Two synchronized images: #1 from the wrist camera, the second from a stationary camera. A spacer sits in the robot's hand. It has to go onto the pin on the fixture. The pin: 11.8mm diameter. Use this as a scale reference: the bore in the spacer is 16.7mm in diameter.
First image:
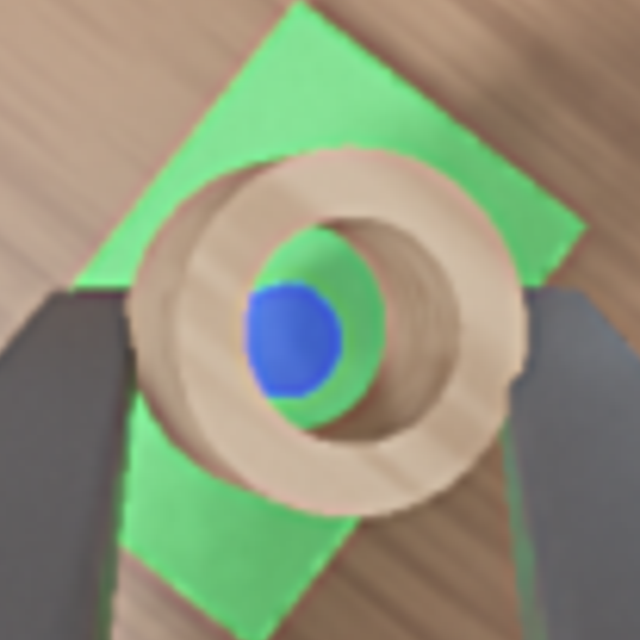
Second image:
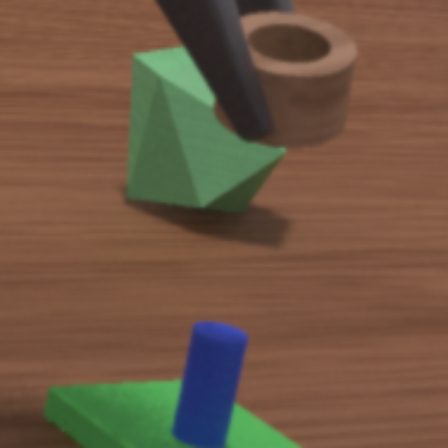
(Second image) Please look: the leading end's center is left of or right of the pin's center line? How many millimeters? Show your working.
Leading end at (278, 115), pin at (220, 332)
Gap along the axis ≈ 48.9 mm
Pushed straight on, it lands at (232, 337)
Its miss has a component of 13.0 px right
Scale that way ≈ 4.83 px/mm
Offset = 13.0 / 4.83 = 2.7 mm
=> right, 2.7 mm
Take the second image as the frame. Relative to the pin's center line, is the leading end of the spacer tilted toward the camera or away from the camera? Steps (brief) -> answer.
If it were straight, the spacer would be seen about 78° from end-on
It's seen about 61° from end-on
Its back end leans 78 - 61 = 17° toward the camera, so its leading end points away from the camera
=> away
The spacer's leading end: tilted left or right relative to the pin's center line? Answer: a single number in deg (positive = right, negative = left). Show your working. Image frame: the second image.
Leading end at (278, 115)
10 mm back along its center line: (285, 73)
If it were straight, that would be at (288, 68)
The difference has a component of 2.7 px left
At about 5.01 px/mm, that's 2.7 / 5.01 = 0.5 mm
Its back end leans asin(0.5 / 10) = 3° that way, so its leading end points right
=> 3
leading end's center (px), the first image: (288, 325)
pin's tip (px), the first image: (284, 341)
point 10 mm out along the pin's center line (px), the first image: (283, 345)
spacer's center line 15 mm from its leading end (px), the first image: (346, 330)
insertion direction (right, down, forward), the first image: [0.00, 0.07, 1.00]
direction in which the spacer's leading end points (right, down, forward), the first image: [-0.30, 0.07, 0.95]
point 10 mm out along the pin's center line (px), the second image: (229, 287)
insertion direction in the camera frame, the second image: [-0.15, 0.96, 0.23]
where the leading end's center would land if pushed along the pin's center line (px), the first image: (294, 312)
